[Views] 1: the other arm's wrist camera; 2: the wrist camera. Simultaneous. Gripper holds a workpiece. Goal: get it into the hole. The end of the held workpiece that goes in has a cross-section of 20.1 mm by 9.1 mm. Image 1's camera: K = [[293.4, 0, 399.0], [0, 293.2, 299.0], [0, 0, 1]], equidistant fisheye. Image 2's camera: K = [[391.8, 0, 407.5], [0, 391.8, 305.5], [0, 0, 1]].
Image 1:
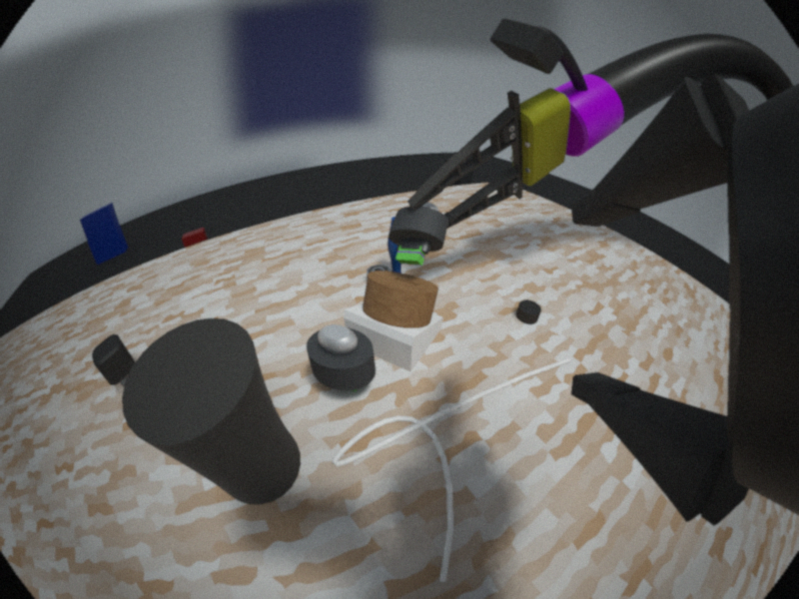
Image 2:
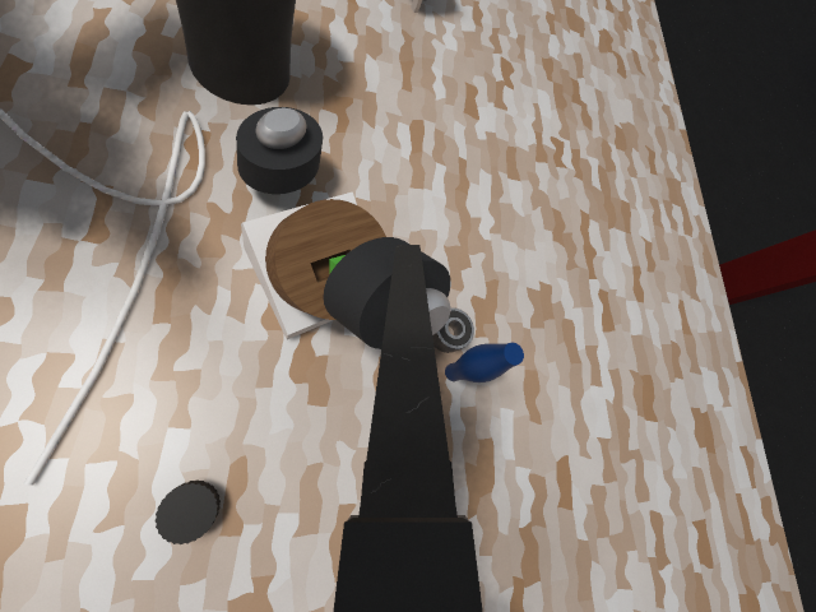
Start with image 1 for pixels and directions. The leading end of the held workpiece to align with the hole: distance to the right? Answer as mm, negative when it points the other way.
1.8

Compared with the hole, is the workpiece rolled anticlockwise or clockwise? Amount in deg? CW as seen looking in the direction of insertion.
Clockwise, 8°

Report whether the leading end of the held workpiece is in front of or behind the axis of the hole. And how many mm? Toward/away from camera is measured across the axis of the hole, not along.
Behind, 0.2 mm

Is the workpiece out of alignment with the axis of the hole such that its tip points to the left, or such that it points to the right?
Left

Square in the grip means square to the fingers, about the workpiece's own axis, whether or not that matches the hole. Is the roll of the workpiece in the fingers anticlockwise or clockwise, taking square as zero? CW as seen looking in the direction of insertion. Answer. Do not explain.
Clockwise

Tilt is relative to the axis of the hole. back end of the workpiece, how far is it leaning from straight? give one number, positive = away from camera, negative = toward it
+30°

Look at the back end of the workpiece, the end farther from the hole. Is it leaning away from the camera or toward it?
Away
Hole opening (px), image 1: (407, 281)
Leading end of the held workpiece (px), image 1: (408, 262)
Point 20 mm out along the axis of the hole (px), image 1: (412, 257)
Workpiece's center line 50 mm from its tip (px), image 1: (424, 210)
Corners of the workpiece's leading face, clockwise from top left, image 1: (396, 259), (417, 260), (421, 265), (401, 263)
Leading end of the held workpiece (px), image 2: (347, 262)
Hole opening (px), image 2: (334, 265)
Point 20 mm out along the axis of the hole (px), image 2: (348, 265)
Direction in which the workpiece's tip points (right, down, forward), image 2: [-0.66, -0.47, 0.59]
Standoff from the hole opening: 15.6 mm
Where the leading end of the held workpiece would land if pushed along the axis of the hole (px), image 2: (336, 263)
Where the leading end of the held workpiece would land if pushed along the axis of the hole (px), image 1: (405, 280)
